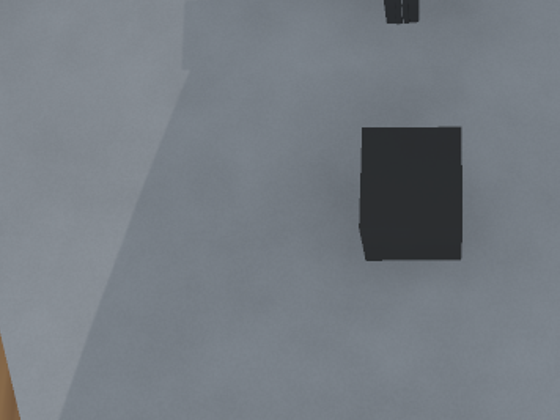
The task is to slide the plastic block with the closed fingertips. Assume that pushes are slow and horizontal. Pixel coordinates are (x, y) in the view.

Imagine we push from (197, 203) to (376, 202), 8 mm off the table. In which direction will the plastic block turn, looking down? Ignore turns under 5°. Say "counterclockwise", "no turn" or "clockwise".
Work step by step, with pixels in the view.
In the view, it goes mostly right.
The center of mass is at (412, 195). Projected to the push's height, it's at (413, 202).
The push's line passes through the center of mass.
Pushing right, through the center of mass, slides it with almost no turn.
Answer: no turn
